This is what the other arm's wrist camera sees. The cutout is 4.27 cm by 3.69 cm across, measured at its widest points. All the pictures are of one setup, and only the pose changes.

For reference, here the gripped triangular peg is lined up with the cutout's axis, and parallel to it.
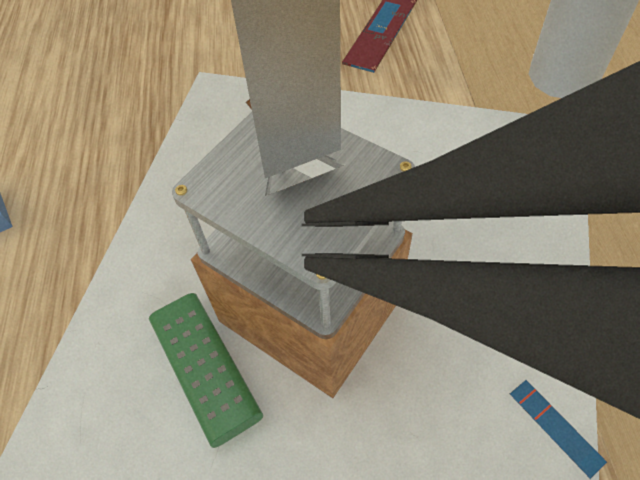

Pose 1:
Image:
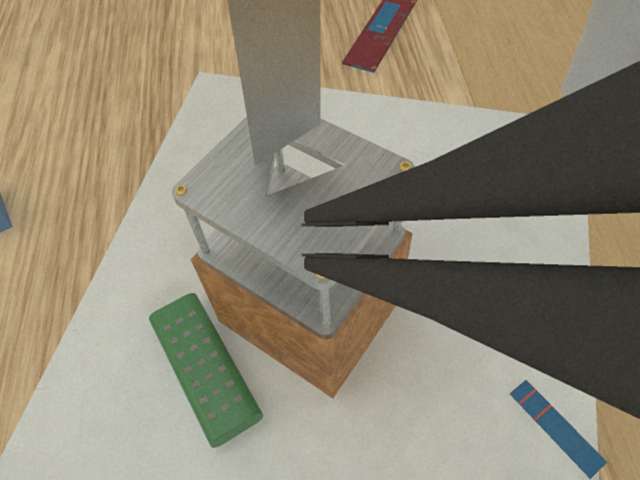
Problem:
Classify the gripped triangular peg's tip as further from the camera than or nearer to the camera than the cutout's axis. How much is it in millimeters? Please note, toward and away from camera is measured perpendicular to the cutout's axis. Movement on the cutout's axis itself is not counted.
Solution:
6.4 mm further

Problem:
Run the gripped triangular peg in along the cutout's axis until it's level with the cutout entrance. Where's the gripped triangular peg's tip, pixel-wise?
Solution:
(277, 155)

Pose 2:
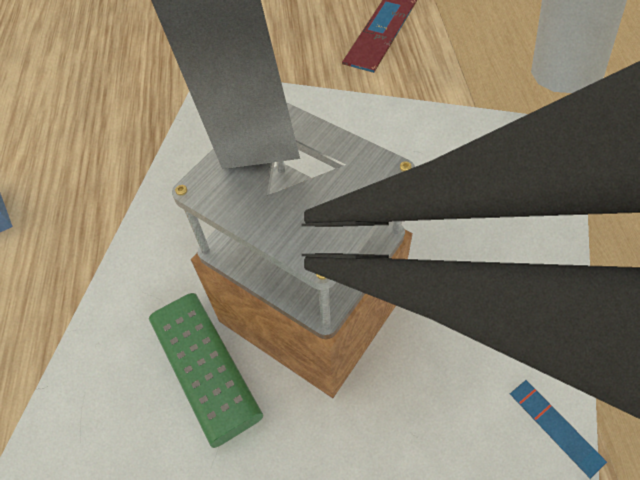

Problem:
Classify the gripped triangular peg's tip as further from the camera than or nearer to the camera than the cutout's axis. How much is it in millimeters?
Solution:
11.4 mm further

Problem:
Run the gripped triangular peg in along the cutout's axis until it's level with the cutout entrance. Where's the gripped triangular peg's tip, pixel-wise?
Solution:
(262, 151)

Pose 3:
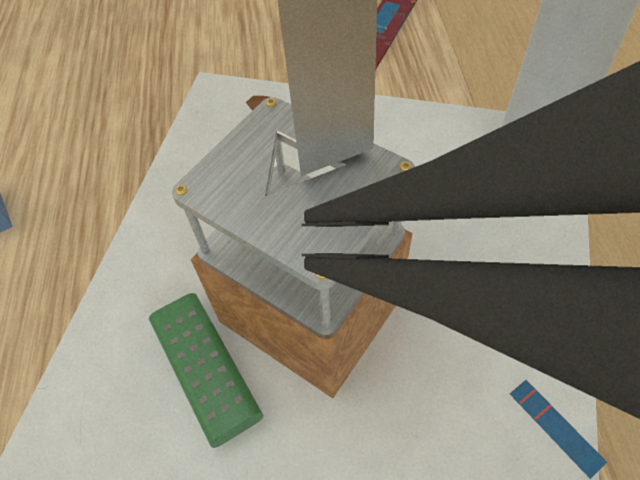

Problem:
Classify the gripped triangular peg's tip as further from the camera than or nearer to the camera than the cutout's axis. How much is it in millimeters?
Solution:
5.6 mm further

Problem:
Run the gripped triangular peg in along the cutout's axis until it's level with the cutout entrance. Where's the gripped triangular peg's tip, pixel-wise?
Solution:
(327, 152)

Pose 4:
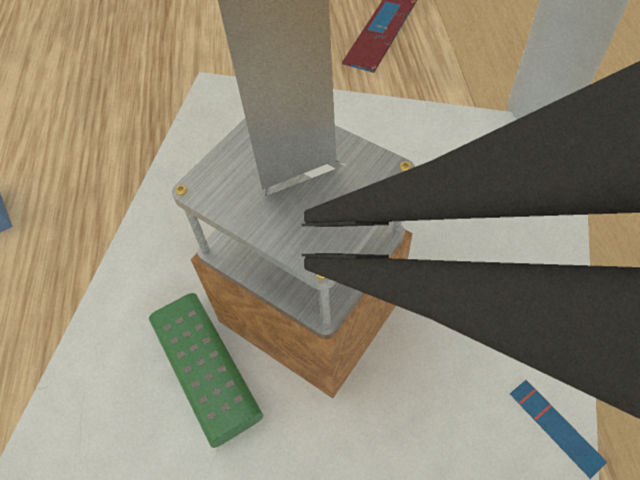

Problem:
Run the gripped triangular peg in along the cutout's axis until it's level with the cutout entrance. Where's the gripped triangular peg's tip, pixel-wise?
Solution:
(291, 163)
